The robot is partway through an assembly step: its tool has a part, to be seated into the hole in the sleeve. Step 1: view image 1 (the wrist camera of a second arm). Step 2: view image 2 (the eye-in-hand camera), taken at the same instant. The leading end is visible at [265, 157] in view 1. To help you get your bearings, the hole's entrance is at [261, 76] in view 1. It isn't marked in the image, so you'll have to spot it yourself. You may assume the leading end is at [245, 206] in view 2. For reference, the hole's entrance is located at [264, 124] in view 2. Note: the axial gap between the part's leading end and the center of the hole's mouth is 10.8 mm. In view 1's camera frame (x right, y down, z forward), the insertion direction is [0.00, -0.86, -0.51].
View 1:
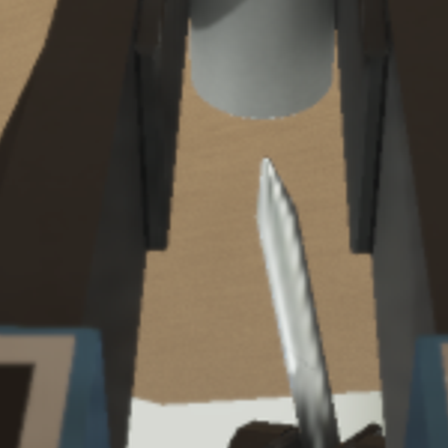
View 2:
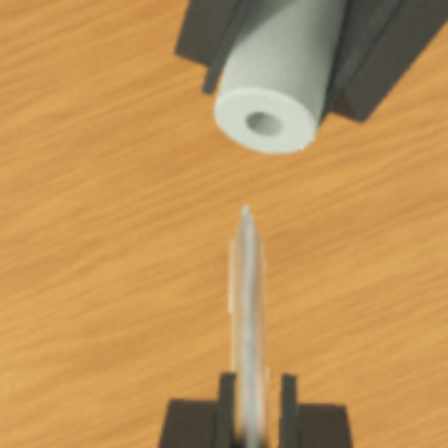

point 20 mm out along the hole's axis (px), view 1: [260, 237]
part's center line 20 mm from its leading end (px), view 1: [300, 333]
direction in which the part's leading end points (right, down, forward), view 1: [-0.18, -0.94, -0.29]
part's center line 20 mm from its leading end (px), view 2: [249, 346]
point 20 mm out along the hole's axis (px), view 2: [228, 268]
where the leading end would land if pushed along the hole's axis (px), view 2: [264, 131]
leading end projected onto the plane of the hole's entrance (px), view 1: [266, 67]

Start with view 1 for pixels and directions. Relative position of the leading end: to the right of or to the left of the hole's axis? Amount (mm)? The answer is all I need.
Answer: 0.4 mm right

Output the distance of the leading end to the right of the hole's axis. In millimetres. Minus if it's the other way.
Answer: 0.4

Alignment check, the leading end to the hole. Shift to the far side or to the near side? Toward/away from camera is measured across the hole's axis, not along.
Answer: near side

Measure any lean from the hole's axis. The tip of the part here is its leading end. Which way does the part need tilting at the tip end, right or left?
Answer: Right

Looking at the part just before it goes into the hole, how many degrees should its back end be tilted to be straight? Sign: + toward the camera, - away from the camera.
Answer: -13°

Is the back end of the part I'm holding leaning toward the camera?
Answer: Yes.

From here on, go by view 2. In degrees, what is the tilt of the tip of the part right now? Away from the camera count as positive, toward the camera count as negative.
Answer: +12°

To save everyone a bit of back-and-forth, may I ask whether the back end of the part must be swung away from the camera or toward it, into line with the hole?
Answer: Away
